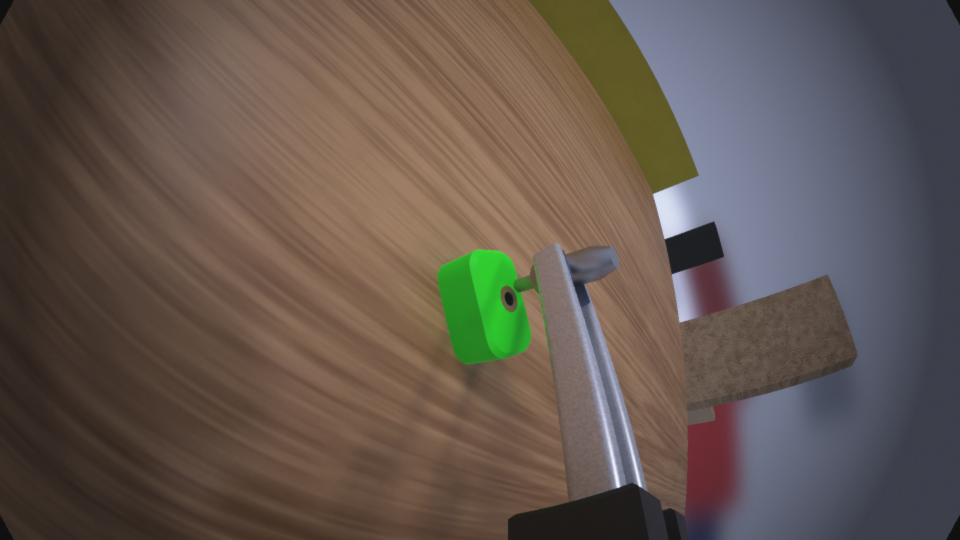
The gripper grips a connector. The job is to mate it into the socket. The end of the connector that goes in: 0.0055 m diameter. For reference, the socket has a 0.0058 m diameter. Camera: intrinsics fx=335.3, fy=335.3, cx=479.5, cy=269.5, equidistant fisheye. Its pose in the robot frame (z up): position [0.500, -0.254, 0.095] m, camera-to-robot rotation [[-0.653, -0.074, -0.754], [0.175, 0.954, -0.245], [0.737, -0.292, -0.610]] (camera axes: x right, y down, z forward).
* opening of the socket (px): [509, 298]
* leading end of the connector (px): [516, 286]
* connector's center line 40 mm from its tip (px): [609, 258]
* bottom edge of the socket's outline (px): [511, 305]
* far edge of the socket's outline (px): [512, 297]
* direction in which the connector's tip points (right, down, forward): [-0.72, 0.26, 0.64]
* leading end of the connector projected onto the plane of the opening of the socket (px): [511, 288]
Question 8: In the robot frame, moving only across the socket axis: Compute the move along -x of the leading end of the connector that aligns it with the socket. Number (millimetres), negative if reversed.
-3
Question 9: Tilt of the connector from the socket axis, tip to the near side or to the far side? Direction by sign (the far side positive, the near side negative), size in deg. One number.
1.9
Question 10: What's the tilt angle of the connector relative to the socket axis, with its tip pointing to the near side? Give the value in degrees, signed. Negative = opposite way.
-1.9
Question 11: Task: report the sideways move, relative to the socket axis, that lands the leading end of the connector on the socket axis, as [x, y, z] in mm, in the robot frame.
[3.0, 4.5, 0.0]
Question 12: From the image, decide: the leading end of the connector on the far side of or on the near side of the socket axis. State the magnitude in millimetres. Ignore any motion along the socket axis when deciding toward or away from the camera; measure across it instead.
far side, 4 mm
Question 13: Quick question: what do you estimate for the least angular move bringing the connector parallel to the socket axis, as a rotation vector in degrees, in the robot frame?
[2, -2, 0]
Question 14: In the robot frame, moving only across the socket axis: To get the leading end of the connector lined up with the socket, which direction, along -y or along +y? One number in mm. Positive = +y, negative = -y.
5
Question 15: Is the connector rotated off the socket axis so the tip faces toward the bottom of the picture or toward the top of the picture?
up
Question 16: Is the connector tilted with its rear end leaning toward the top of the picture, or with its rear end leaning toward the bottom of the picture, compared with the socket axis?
down
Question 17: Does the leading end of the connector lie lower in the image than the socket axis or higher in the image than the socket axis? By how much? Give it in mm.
higher, 4 mm
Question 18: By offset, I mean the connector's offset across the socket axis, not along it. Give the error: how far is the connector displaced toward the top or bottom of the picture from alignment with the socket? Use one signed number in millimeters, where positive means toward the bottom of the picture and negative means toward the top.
-4 mm
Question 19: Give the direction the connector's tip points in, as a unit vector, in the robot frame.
[-0.03, -0.04, -1.00]
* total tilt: 2.7 degrees
